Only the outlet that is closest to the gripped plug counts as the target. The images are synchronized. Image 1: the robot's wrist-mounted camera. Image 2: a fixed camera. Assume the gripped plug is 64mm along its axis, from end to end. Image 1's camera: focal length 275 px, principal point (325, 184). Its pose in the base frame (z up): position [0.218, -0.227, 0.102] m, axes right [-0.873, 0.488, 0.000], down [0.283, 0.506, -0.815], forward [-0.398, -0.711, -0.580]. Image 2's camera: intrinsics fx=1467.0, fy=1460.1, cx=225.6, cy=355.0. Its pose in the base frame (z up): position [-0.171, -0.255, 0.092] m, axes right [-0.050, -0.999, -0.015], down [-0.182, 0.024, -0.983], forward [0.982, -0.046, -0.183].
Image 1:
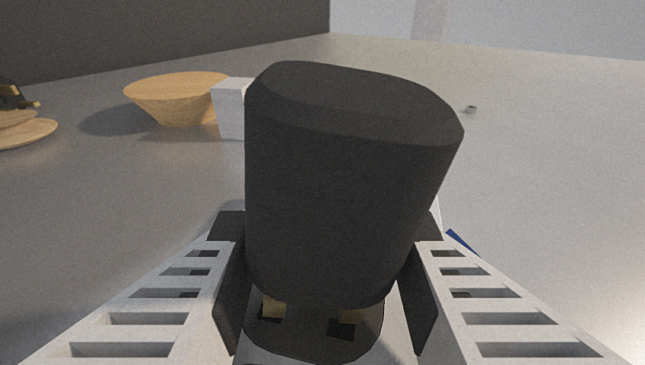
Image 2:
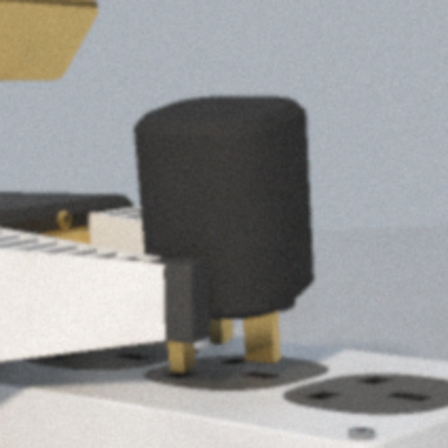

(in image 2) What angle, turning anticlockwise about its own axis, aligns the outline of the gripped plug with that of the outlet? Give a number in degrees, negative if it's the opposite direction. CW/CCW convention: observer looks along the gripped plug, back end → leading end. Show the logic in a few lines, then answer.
Across its leading end, its midline runs from (196, 354) to (277, 362)
Matched to the outlet, that would run from (201, 351) to (272, 365)
So it's rolled about 13° anticlockwise
So: -13
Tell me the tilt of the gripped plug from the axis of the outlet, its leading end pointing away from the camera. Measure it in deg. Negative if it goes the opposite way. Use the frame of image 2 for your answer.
9
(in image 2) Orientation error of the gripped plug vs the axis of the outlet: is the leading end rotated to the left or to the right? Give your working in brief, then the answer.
Leading end at (236, 358)
50 mm back along its center line: (223, 165)
If it were straight, that would be at (233, 161)
The difference has a component of 9.9 px to the left
At about 4.07 px/mm, that's 9.9 / 4.07 = 2.4 mm
Its back end leans asin(2.4 / 50) = 3° that way, so its leading end points to the right
So: Right
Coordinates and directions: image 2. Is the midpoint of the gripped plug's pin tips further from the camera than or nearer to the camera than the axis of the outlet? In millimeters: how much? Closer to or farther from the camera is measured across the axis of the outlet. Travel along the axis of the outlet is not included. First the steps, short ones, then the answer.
Image 2: leading end at (236, 358), outlet at (237, 371)
Image 1: leading end at (313, 286), outlet at (313, 292)
Let g be the gap along the axis, d the offset away from image 2's camera, and s the offset to the right in image 2
s ≈ -0.2 mm
In image 2 it looks 3.4 mm out along the axis: 0.98 g + 0.19 d = 3.4
In image 1 it looks 0.0 mm across the axis (right is positive): -0.93 d - 0.37 s = 0.0
Solving: g = 3.5 mm, d = 0.1 mm
So: 0.1 mm further
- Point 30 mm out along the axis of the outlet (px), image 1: (310, 226)
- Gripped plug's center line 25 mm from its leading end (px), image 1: (325, 230)
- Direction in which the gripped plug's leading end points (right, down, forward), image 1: [-0.16, 0.82, 0.55]
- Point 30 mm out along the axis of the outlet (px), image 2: (235, 254)
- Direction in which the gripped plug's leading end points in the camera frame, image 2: [0.06, 0.94, 0.33]
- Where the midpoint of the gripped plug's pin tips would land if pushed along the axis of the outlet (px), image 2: (236, 371)
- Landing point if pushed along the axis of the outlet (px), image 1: (313, 293)
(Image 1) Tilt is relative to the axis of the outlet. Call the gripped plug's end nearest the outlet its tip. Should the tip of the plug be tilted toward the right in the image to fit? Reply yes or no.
yes
